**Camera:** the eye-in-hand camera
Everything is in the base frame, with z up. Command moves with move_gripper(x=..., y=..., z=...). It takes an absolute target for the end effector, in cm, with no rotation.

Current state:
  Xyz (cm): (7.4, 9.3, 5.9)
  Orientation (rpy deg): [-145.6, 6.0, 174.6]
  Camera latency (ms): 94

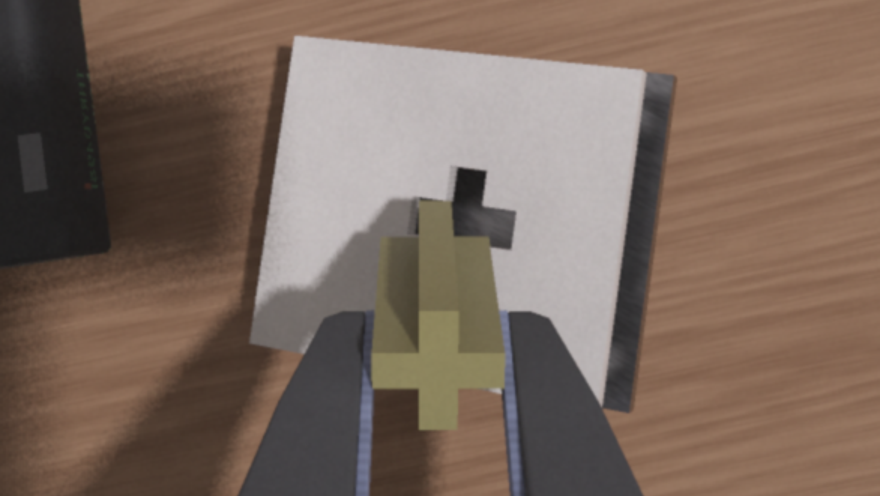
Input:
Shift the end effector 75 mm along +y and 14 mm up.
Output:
move_gripper(x=7.4, y=16.8, z=7.3)
